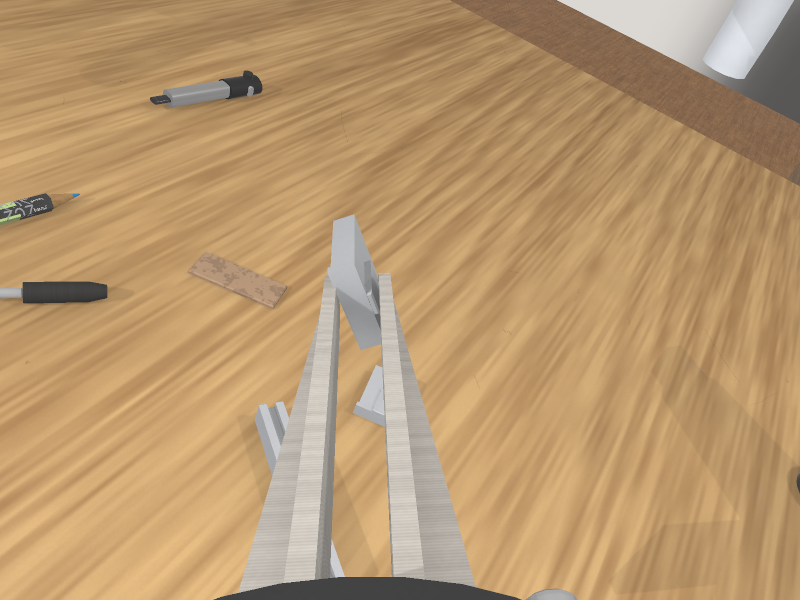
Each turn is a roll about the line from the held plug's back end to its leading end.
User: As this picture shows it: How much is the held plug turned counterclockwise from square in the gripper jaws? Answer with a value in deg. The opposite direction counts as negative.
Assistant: 17
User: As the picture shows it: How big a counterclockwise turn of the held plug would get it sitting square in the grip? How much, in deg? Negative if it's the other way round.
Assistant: -17
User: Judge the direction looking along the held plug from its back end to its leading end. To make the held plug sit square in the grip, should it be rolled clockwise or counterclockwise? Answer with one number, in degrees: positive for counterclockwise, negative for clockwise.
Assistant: -17
